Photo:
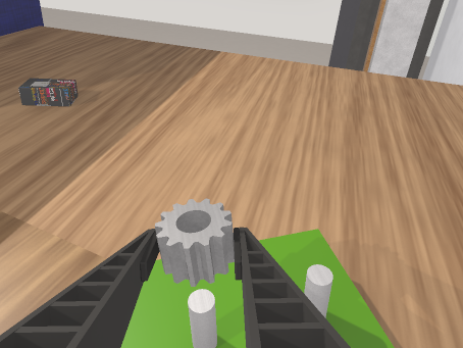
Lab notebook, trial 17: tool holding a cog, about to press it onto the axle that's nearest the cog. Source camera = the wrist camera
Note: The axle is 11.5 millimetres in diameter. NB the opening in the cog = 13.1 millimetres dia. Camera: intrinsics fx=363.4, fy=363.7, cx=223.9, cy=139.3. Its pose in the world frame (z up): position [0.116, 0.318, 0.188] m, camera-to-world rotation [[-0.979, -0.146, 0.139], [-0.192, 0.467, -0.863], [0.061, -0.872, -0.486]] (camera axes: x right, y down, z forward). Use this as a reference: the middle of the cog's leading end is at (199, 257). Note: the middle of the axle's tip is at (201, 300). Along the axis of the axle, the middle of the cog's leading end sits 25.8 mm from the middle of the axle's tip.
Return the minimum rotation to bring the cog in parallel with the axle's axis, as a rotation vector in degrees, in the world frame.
[-4, -4, 0]
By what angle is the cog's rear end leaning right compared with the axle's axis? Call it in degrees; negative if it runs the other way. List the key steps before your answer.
Leading end at (199, 257)
10 mm back along its center line: (196, 237)
If it were straight, that would be at (197, 238)
The difference has a component of 1.5 px left
At about 2.67 px/mm, that's 1.5 / 2.67 = 0.6 mm
Its rear end leans asin(0.6 / 10) = 3° that way, so its leading end points right
So: -3
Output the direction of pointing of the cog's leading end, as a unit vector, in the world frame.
[-0.16, 0.03, -0.99]
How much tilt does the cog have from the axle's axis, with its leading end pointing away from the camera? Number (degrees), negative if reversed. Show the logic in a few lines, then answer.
Leading end at (199, 257)
10 mm back along its center line: (196, 237)
If it were straight, that would be at (197, 238)
The difference has a component of 1.6 px away from the camera
At about 1.94 px/mm, that's 1.6 / 1.94 = 0.8 mm
Its rear end leans asin(0.8 / 10) = 5° that way, so its leading end points toward the camera
So: -5
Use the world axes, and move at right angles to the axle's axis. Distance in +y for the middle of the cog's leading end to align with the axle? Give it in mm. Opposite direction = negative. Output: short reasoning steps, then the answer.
Move right ≈ -0.7 mm, along [-0.94, -0.32, 0.09]
Move away from the camera ≈ -0.4 mm, along [0.32, -0.95, 0.01]
y: -0.7 × -0.32 + -0.4 × -0.95 = 0.6 mm
So: 0.6
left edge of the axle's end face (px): (187, 302)
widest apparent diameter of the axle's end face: 27 px
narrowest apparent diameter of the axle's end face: 24 px
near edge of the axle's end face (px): (202, 312)
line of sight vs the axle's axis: 36 deg
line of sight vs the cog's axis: 47 deg
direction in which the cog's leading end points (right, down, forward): [0.09, 0.90, 0.43]
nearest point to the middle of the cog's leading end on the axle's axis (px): (197, 258)
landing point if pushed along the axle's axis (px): (202, 299)
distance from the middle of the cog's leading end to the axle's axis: 0.8 mm
